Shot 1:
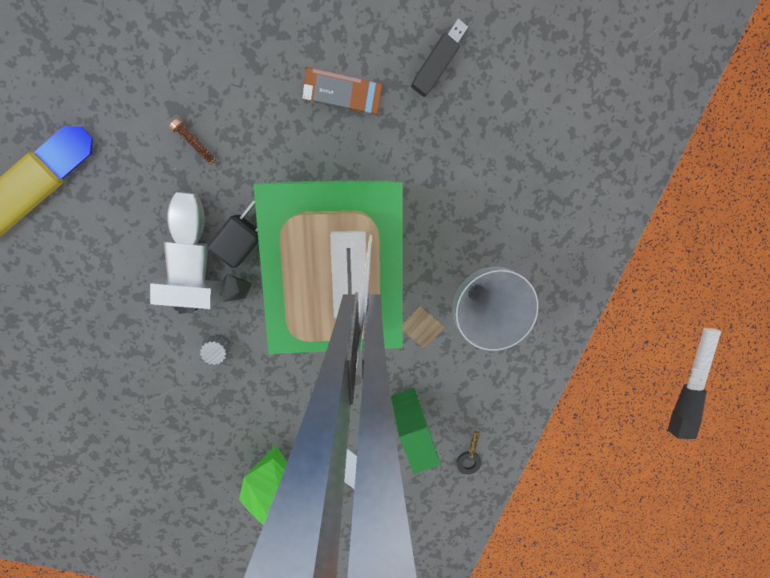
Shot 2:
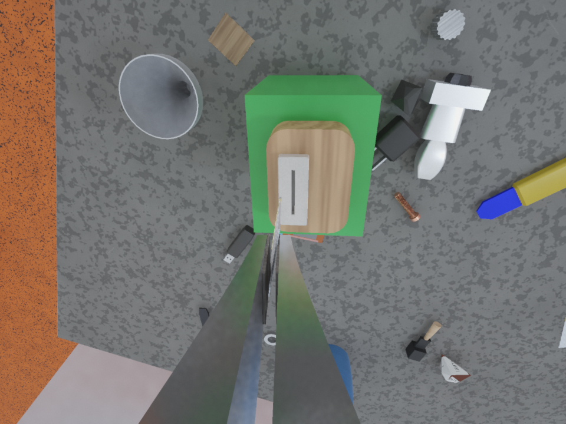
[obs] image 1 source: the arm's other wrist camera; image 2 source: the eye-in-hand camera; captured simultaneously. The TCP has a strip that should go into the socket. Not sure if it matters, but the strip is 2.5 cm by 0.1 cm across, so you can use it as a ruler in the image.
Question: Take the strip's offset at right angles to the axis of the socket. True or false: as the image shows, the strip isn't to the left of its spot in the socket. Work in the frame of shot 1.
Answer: True
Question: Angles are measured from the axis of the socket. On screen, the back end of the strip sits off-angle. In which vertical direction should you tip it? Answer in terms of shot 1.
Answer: Up
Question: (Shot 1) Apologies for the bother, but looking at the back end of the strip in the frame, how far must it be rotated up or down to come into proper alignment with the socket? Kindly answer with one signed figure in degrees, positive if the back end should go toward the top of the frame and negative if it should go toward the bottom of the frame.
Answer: +15°
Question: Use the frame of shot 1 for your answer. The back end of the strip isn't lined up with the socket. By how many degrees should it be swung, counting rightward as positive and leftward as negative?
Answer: +5°
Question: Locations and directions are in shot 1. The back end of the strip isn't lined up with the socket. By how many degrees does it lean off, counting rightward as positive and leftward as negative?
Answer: -5°
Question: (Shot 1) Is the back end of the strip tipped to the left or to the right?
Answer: left
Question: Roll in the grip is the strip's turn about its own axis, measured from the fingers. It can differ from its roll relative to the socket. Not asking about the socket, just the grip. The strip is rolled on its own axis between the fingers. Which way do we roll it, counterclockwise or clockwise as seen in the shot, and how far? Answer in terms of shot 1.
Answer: Counterclockwise, 9°
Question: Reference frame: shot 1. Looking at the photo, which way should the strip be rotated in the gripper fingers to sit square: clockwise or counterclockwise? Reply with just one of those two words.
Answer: counterclockwise
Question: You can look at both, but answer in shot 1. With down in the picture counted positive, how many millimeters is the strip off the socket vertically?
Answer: -10.2 mm
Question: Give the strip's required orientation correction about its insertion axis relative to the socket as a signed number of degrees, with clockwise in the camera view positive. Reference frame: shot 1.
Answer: -9°
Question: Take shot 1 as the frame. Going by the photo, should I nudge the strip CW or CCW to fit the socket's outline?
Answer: Nudge it 9° CCW.
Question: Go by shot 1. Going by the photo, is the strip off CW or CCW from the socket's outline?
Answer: It's off 9° CW.
